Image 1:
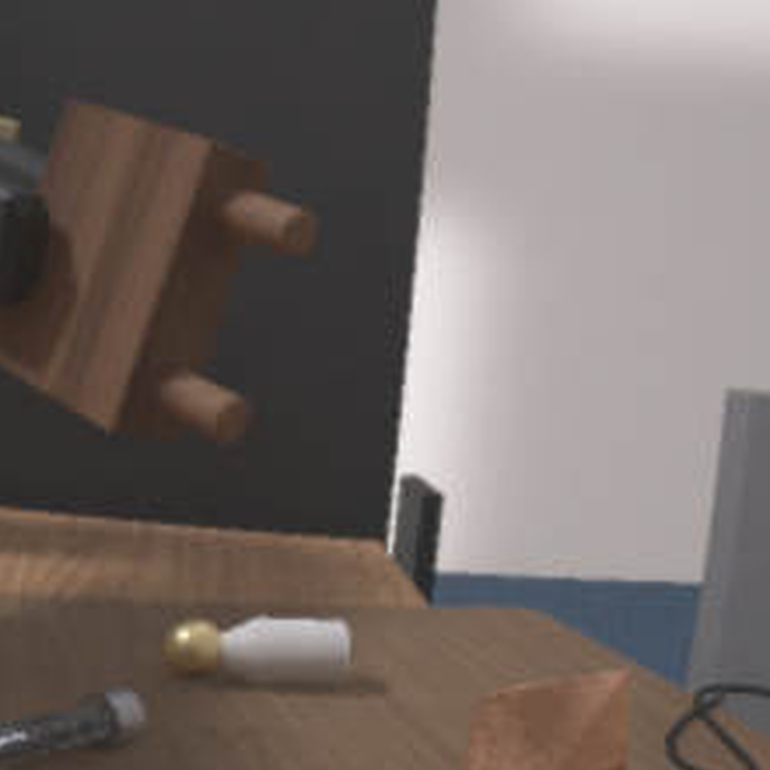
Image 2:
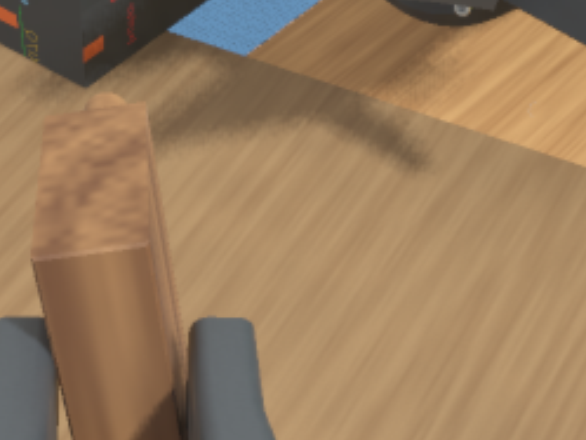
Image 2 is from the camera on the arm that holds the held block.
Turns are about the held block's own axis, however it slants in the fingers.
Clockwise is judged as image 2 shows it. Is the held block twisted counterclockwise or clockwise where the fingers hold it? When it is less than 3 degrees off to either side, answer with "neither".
Counterclockwise
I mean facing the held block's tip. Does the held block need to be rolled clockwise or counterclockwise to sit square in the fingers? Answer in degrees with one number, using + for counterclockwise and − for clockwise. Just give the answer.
9
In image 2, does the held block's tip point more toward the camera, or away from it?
Away
